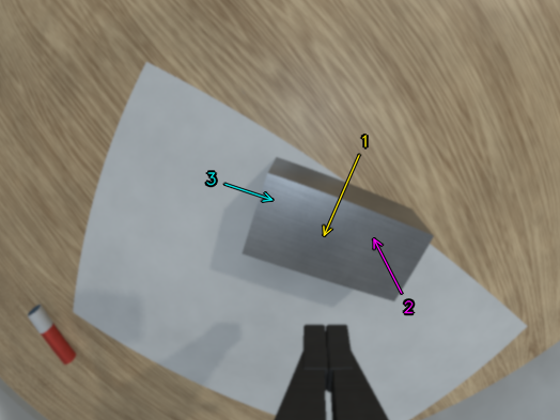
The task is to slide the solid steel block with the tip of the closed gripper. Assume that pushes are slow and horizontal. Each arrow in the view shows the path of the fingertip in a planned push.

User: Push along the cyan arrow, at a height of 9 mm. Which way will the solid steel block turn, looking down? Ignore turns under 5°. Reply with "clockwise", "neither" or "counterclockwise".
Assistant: neither

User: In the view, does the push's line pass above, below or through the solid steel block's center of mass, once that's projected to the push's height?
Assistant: Through it

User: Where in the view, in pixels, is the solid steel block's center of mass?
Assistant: (336, 228)

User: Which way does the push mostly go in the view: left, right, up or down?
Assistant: right

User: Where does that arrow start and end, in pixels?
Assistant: From (224, 184) to (271, 199)
